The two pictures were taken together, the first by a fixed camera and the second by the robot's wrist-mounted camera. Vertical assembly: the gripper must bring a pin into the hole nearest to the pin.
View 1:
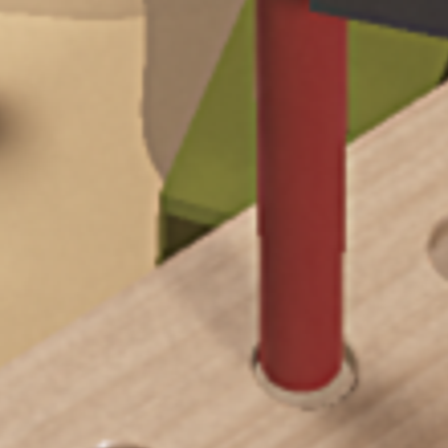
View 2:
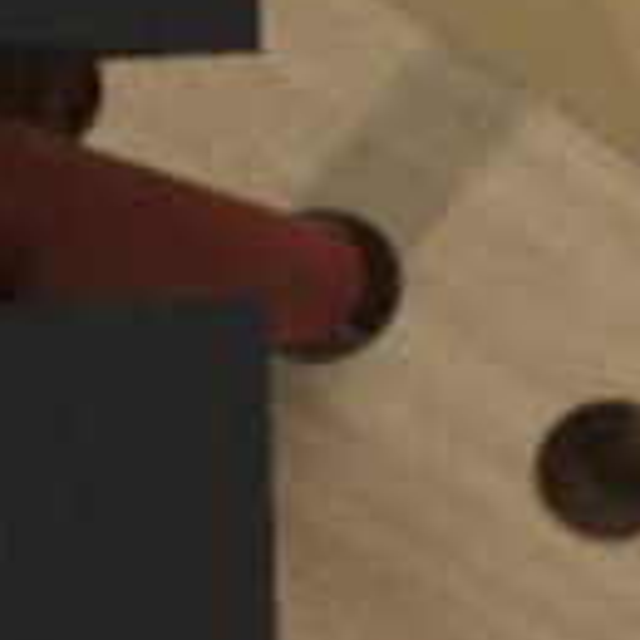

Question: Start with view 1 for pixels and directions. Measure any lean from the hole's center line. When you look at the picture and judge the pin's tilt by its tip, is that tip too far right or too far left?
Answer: The tip is too far right.

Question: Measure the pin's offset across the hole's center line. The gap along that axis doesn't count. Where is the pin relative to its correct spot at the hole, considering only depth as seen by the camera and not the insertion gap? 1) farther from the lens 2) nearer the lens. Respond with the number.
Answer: 2
